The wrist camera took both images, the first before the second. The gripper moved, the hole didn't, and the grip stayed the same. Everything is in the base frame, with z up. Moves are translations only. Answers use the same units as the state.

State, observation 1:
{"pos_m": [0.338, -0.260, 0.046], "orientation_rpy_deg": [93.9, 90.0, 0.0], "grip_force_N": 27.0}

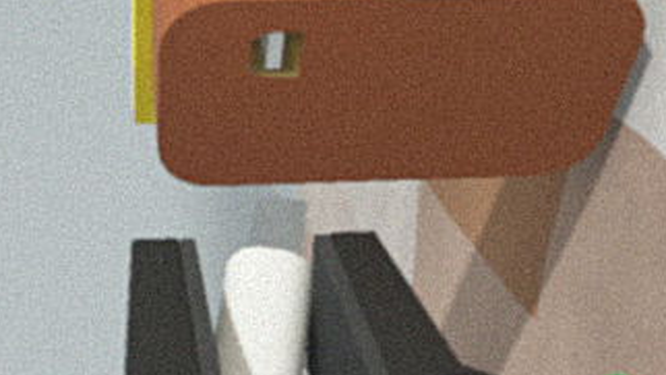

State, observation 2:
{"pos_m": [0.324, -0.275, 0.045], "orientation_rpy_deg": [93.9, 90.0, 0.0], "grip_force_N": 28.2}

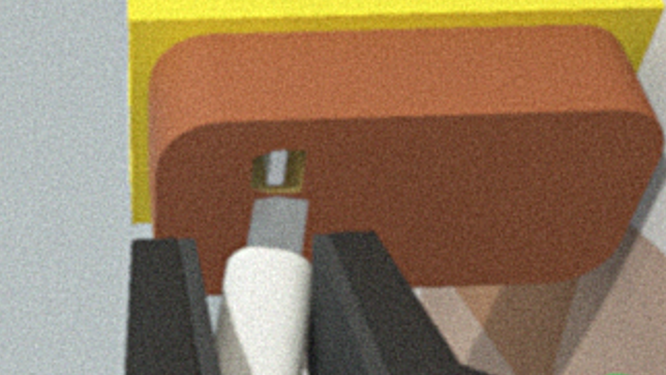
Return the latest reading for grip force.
28.2 N
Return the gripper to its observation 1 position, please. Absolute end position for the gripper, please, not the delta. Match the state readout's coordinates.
[0.338, -0.260, 0.046]
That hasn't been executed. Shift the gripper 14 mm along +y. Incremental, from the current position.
[0.000, 0.014, 0.000]
